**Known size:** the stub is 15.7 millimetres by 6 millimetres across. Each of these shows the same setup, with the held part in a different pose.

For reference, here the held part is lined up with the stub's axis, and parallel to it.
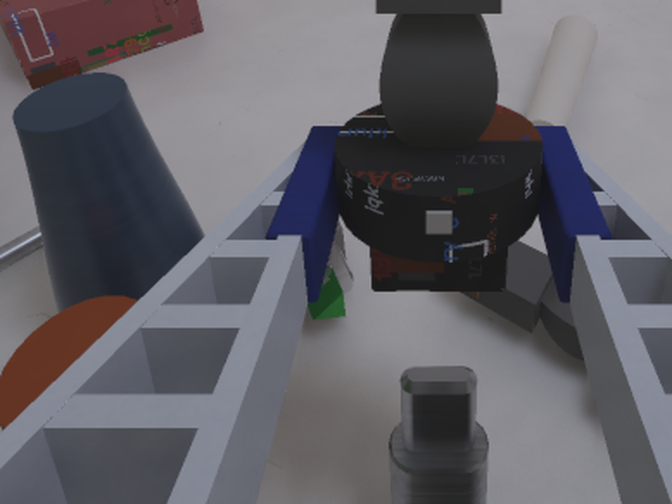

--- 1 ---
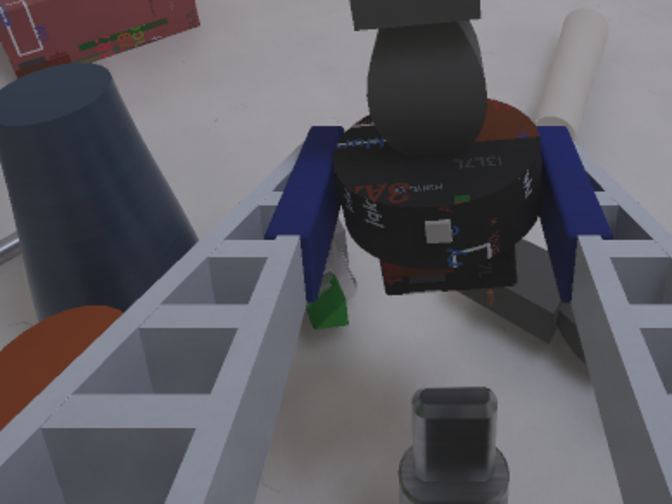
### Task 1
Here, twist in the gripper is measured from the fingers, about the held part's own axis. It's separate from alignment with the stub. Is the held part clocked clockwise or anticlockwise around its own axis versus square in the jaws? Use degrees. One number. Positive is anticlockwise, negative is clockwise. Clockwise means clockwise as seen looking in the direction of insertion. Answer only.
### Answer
0
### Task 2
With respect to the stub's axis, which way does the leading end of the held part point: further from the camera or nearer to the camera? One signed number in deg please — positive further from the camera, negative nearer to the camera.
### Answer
+3
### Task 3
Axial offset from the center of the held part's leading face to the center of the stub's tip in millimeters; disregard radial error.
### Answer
20 mm

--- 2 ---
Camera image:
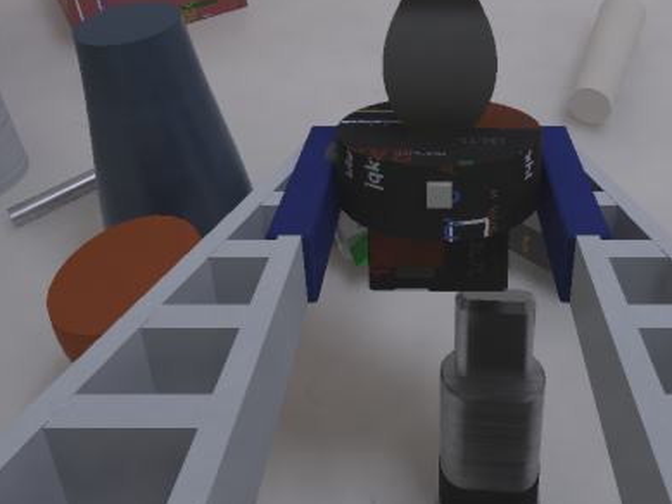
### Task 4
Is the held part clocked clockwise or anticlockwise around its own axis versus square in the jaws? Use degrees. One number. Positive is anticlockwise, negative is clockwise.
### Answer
0
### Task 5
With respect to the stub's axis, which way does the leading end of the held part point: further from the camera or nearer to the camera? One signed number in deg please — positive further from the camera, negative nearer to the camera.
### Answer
-8
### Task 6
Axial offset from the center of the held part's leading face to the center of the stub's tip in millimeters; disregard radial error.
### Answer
10 mm

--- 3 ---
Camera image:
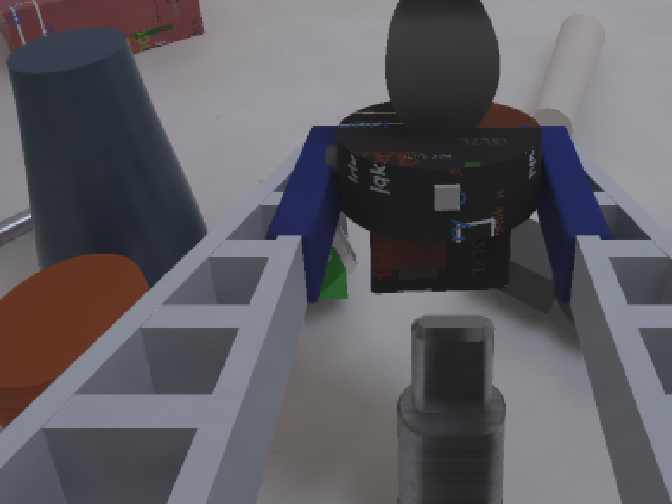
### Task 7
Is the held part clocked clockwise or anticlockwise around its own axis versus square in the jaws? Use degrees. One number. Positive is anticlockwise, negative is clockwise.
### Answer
+4
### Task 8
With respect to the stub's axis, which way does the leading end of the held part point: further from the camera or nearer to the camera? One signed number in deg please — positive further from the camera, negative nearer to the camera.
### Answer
-4
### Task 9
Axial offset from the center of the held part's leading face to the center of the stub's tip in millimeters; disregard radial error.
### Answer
12 mm

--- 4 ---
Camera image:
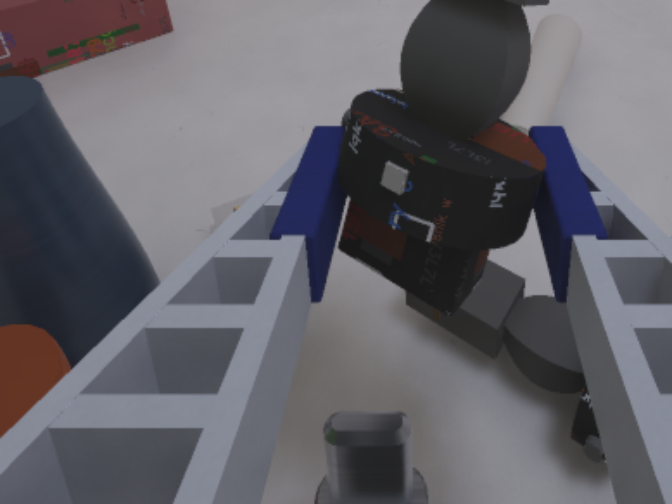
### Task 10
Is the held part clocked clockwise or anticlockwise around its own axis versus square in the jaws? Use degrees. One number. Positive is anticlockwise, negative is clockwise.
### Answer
-27
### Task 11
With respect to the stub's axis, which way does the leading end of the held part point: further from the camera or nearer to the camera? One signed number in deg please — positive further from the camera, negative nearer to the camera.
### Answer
-7
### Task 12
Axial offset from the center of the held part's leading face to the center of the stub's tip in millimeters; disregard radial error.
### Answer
25 mm

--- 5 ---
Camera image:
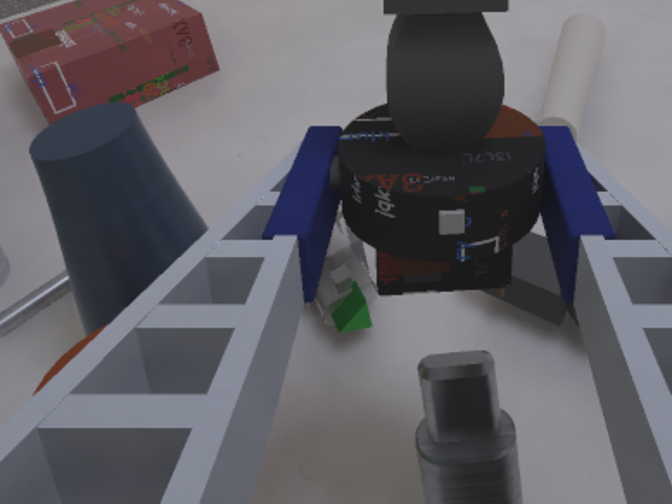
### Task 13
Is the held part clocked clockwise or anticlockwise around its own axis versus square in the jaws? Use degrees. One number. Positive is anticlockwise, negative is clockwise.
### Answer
+5
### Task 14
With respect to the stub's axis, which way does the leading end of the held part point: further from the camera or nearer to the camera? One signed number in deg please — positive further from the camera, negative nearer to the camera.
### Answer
+4
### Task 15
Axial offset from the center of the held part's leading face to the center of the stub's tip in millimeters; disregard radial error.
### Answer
25 mm

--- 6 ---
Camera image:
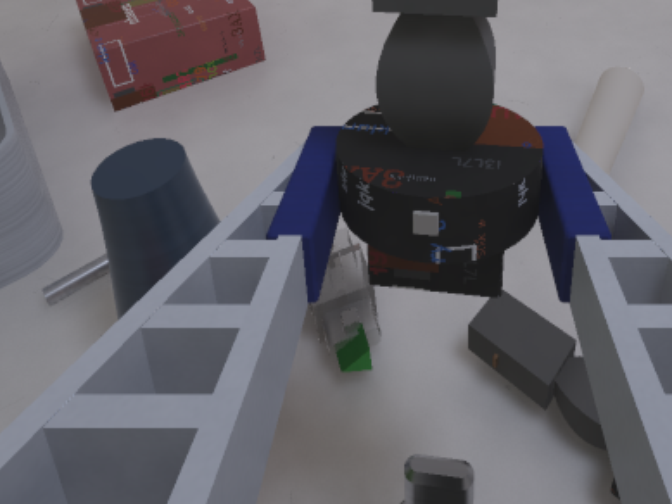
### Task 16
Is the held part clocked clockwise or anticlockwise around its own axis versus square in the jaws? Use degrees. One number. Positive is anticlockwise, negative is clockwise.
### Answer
-7
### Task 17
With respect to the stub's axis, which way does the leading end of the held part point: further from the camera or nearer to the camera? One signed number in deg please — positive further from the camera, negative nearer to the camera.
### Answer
0
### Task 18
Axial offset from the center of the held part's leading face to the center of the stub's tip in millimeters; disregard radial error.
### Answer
57 mm

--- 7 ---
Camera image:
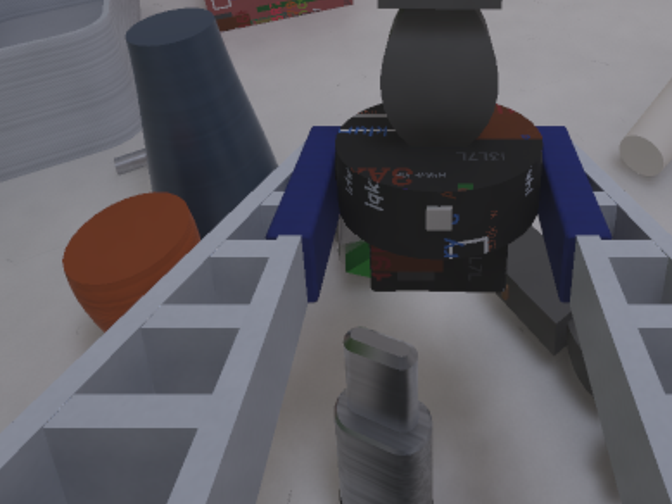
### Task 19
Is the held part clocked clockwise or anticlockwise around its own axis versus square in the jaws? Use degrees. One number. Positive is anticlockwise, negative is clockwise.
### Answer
0
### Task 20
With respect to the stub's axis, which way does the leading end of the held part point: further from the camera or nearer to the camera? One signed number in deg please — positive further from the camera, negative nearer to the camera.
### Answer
-1
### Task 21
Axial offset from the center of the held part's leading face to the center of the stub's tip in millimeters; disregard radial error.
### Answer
19 mm
